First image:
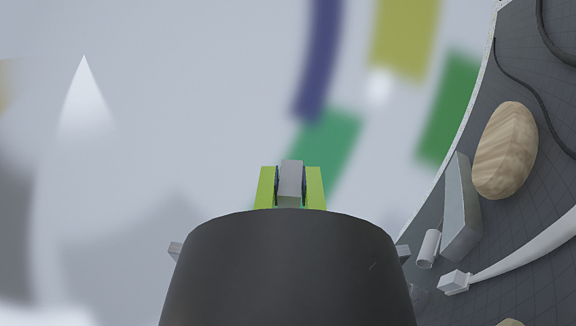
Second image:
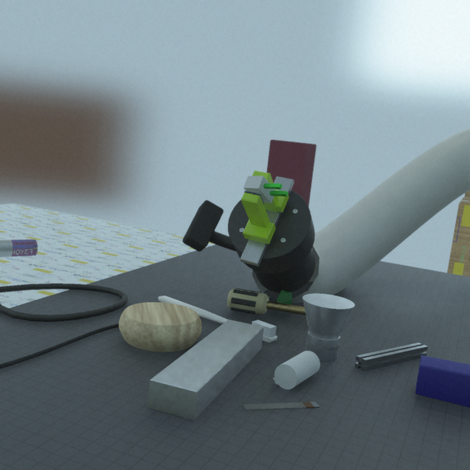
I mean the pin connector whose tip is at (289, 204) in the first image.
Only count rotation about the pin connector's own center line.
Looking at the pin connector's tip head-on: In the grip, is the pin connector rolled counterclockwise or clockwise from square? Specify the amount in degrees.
counterclockwise, 4°
